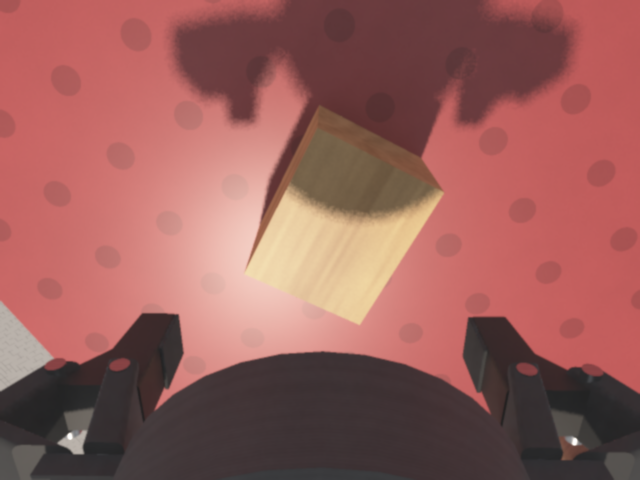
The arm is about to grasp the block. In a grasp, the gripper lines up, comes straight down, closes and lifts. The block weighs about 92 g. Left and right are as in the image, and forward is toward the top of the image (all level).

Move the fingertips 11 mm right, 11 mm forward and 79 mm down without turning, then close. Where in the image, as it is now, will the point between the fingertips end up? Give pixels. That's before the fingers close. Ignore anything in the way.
[349, 206]

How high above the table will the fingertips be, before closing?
19 mm

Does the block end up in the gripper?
Yes

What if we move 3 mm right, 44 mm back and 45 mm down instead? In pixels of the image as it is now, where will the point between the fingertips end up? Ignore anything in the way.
[331, 361]

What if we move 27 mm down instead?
[323, 289]

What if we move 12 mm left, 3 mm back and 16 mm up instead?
[278, 379]

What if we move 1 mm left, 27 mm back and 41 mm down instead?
[320, 331]

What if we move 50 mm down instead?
[323, 258]

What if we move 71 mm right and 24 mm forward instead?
[588, 263]

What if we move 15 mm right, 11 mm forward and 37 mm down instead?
[367, 248]

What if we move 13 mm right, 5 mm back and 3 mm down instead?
[366, 342]
